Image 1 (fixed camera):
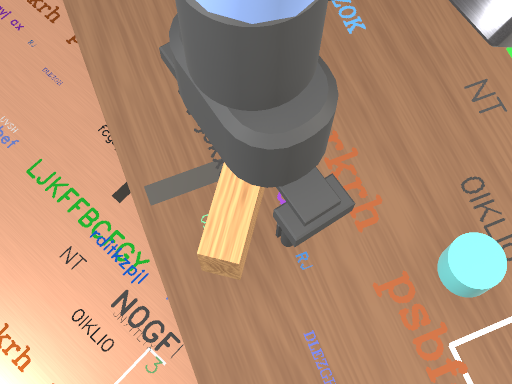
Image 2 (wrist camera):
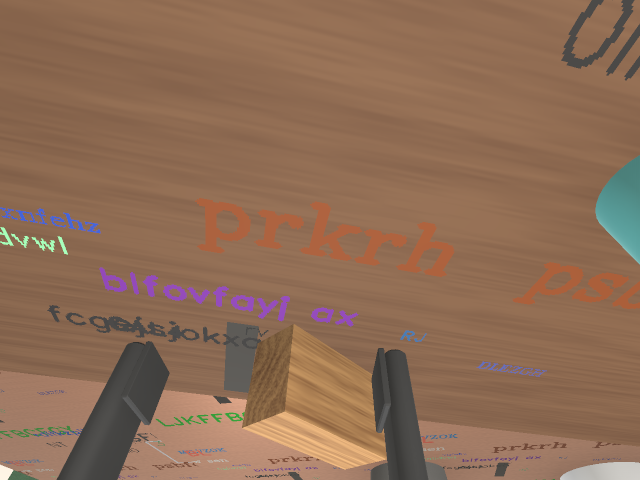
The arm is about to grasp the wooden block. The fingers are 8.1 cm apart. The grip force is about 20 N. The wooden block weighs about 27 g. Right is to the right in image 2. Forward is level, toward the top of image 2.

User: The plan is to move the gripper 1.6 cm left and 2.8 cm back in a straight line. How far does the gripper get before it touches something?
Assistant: About 1.5 cm
